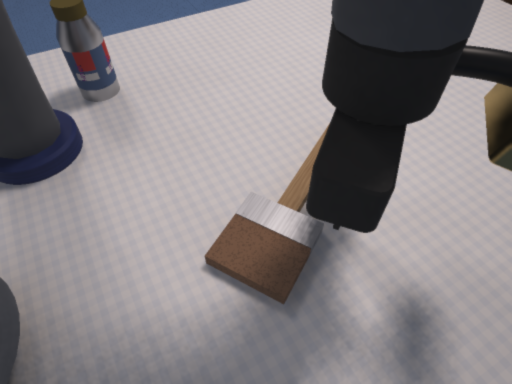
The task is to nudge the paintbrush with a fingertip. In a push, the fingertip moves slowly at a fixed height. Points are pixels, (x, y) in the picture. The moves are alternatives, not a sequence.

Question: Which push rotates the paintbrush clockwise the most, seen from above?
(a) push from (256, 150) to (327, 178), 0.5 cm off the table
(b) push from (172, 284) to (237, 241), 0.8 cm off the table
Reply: (a)

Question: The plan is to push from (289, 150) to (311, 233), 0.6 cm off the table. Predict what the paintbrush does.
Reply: It slides, and turns clockwise by about 25° (seen from above).

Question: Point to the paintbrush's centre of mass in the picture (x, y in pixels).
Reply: (285, 211)

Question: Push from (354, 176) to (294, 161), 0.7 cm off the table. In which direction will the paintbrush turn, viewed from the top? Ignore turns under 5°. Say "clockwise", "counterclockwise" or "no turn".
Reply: counterclockwise

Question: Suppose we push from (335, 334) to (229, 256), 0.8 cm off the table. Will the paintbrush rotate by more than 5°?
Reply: Yes

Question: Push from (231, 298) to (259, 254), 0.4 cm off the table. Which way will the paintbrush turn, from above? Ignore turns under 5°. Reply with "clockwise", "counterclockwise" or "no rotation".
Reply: no rotation

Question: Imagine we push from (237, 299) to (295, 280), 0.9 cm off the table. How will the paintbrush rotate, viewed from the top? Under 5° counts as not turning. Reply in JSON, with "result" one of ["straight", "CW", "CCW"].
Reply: {"result": "CCW"}

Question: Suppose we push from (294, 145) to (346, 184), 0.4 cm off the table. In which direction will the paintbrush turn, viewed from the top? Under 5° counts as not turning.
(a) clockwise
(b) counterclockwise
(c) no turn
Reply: a

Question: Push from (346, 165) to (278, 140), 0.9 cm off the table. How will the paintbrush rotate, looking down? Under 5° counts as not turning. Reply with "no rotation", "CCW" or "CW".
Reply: CCW

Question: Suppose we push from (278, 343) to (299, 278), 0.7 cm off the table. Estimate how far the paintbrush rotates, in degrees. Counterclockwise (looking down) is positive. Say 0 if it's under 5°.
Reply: 0

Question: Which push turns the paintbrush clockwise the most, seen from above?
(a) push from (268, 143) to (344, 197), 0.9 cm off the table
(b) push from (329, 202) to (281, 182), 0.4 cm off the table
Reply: (a)
